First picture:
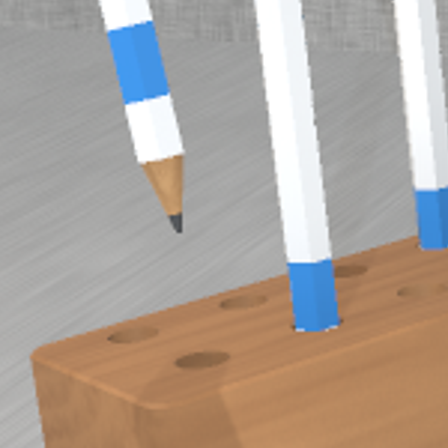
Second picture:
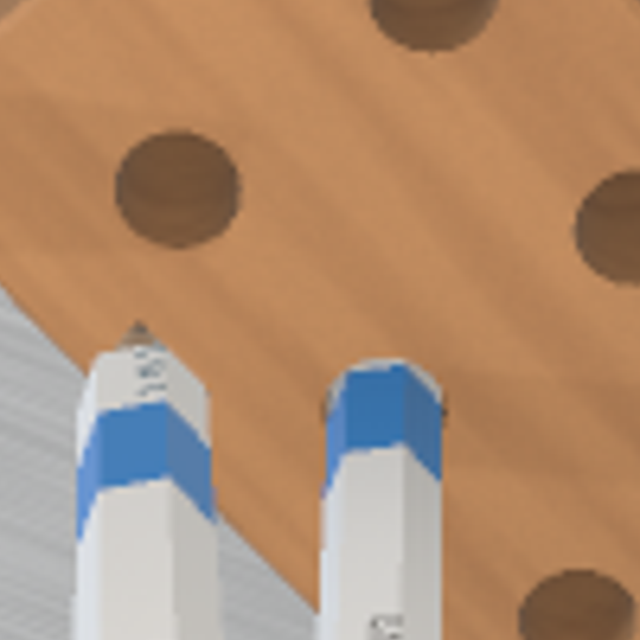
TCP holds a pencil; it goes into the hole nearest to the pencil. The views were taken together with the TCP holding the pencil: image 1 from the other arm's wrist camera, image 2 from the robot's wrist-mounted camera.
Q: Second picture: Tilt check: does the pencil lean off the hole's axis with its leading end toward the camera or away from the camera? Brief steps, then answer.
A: Leading end at [139, 329]
30 mm back along its center line: [144, 499]
If it were straight, that would be at [110, 545]
The difference has a component of 47.6 px toward the camera
At about 13.26 px/mm, that's 47.6 / 13.26 = 3.6 mm
Its rear end leans asin(3.6 / 30) = 7° that way, so its leading end points away from the camera
=> Away

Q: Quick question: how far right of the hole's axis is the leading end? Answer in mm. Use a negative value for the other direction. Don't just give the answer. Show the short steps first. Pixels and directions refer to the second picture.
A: Leading end at [139, 329], hole at [177, 190]
Gap along the axis ≈ 23.7 mm
Pushed straight in, it lands at [158, 182]
Its miss has a component of 20.2 px left
Scale that way ≈ 13.09 px/mm
Offset = 20.2 / 13.09 = 1.5 mm
=> -1.5

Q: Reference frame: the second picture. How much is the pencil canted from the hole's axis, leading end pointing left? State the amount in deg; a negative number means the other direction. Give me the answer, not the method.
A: +3

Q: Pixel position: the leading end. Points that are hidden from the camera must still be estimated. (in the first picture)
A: [179, 232]

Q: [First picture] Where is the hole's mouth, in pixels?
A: [202, 359]

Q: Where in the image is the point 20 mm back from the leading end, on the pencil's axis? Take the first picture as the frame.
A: [152, 119]

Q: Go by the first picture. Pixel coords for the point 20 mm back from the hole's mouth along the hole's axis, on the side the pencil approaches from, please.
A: [187, 250]

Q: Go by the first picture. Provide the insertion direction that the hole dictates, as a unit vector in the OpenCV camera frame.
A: [0.13, 0.97, 0.22]

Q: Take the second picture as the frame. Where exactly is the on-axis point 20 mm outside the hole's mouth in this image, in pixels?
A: [162, 313]

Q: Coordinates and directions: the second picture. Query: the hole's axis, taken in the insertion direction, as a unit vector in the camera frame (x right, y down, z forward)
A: [0.07, -0.61, 0.79]

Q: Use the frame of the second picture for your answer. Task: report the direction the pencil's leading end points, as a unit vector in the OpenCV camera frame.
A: [0.00, -0.52, 0.85]

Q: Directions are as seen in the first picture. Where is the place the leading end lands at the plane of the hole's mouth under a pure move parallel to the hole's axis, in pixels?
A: [197, 362]
